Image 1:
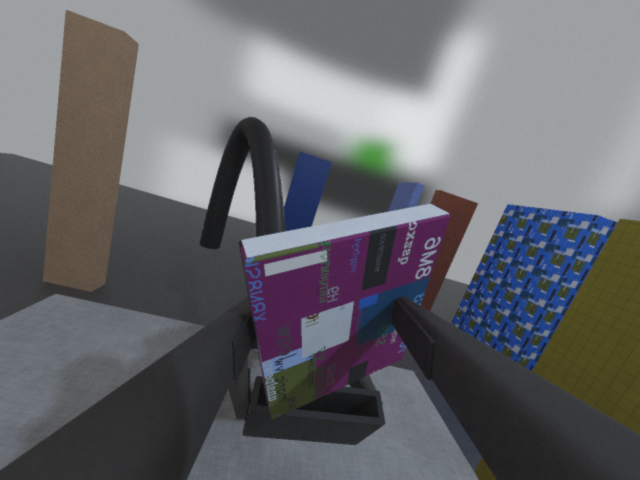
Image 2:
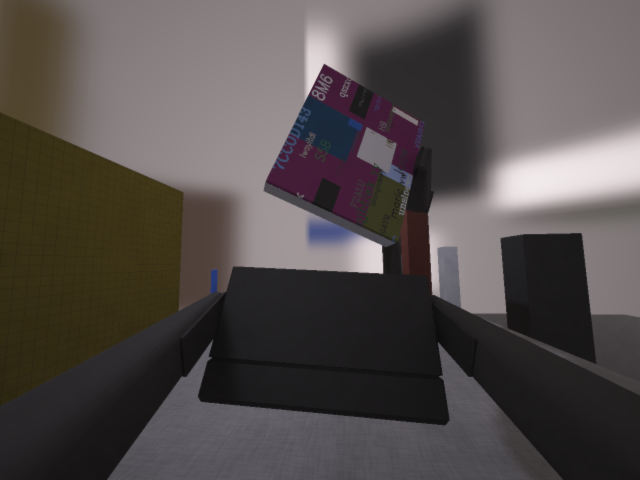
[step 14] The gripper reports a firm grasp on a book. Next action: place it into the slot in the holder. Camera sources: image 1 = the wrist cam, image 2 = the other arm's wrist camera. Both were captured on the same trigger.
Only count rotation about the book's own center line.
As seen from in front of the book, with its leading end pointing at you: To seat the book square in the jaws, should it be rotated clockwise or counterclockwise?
counterclockwise
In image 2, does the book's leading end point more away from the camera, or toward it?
toward
